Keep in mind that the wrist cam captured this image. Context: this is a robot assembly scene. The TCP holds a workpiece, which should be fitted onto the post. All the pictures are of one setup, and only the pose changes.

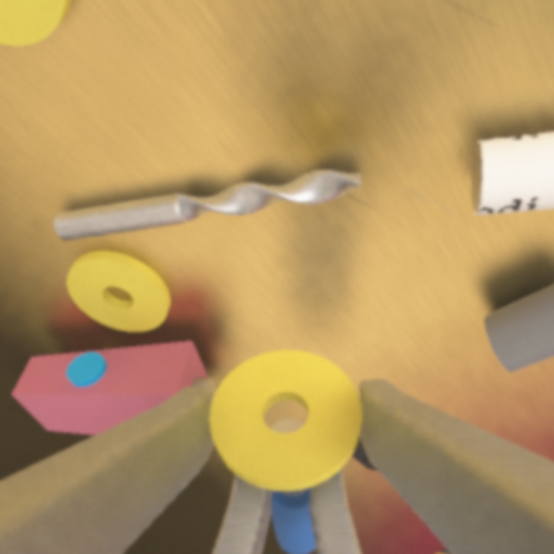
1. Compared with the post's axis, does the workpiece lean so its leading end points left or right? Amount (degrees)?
0 deg
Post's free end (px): [288, 437]
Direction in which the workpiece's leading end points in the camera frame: [0.04, 0.52, 0.85]
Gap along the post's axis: 2.2 mm

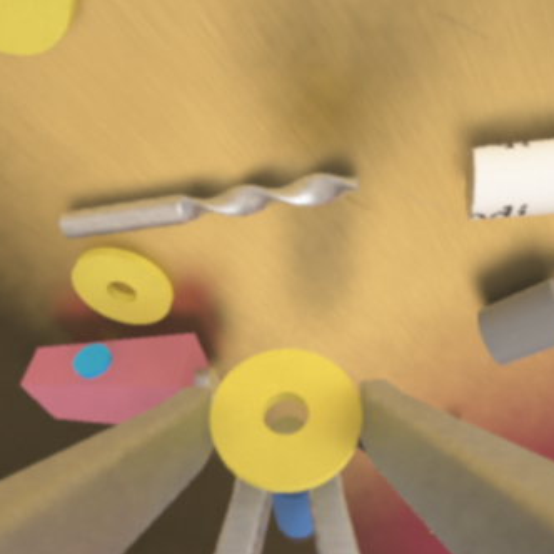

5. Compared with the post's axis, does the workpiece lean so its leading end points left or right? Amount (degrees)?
0 deg
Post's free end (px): [288, 433]
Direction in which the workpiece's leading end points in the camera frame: [0.04, 0.48, 0.88]
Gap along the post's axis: 8.7 mm

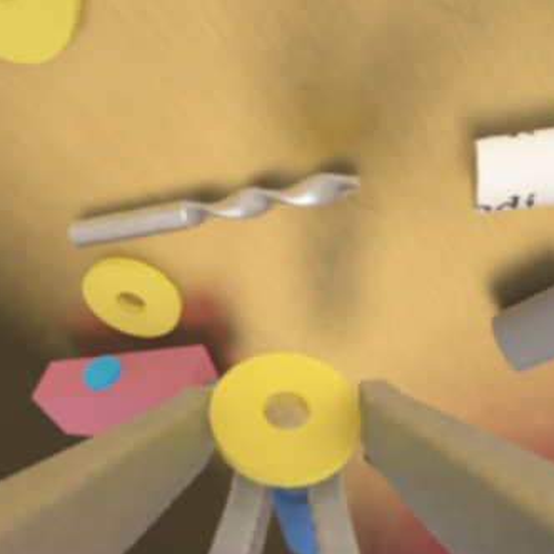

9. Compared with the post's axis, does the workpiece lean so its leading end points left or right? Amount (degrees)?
Left, 11 deg
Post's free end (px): [286, 434]
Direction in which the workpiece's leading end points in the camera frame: [-0.09, 0.61, 0.78]
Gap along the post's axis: 3.7 mm

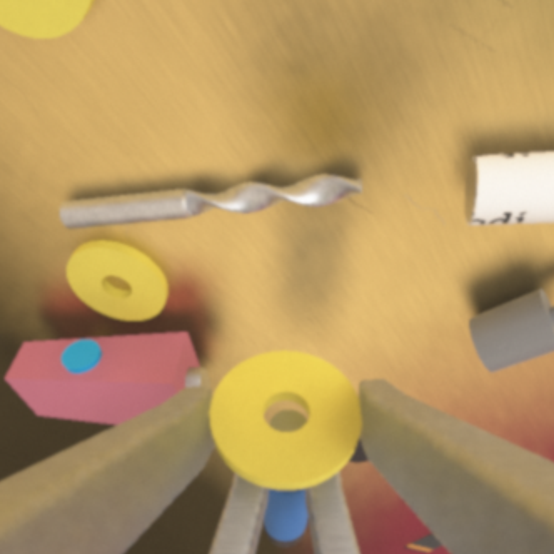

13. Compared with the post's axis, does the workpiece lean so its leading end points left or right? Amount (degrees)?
Left, 1 deg
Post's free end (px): [288, 427]
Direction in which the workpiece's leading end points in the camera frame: [-0.05, 0.55, 0.83]
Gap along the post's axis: 7.8 mm

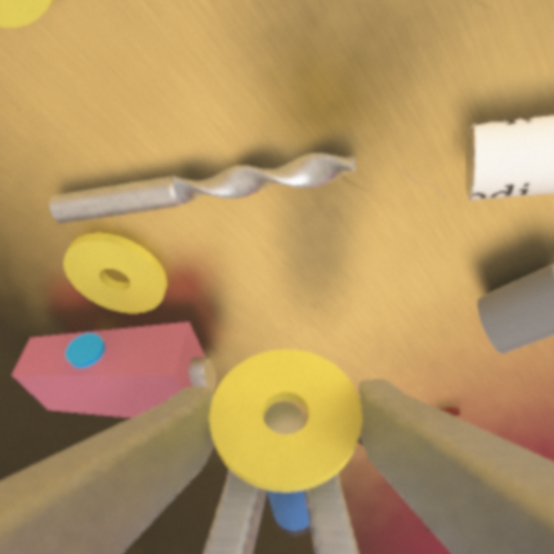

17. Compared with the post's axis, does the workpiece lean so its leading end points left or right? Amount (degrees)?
Left, 2 deg
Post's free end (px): [282, 420]
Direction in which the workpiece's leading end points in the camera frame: [0.01, 0.49, 0.87]
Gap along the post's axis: 3.3 mm

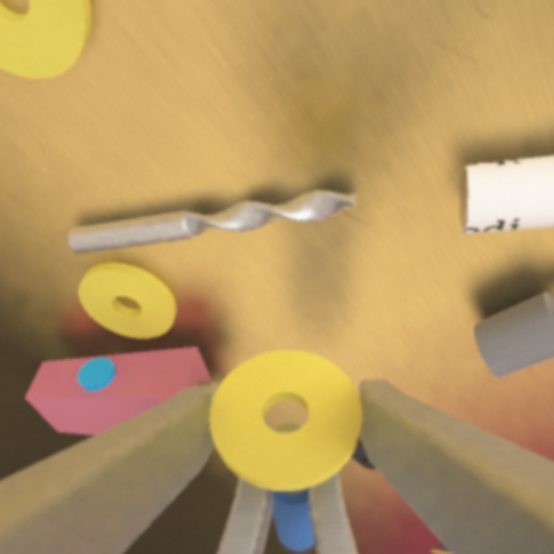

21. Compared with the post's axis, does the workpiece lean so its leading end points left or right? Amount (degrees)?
0 deg
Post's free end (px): [288, 440]
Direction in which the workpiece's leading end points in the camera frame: [0.04, 0.53, 0.85]
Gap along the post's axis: 11.9 mm

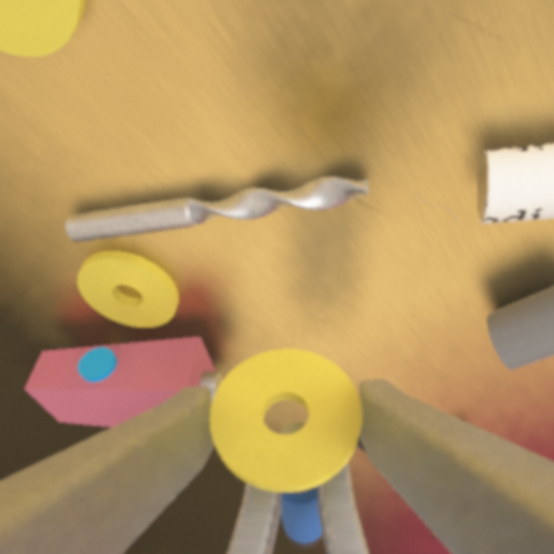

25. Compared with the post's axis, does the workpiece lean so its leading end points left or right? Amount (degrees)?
0 deg
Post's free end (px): [298, 440]
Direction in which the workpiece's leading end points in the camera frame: [0.04, 0.48, 0.88]
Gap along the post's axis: 8.0 mm

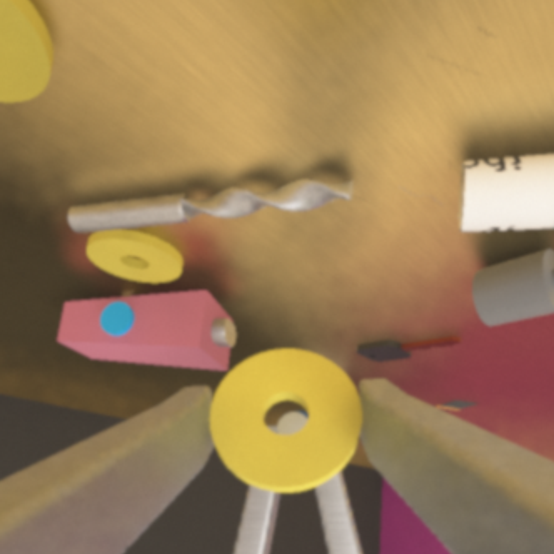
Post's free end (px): [293, 428]
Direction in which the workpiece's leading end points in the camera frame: [0.04, 0.48, 0.88]

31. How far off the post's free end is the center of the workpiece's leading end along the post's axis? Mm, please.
Hard to tell from nearly end-on: about 27 to 44 mm. A side view would settle it.
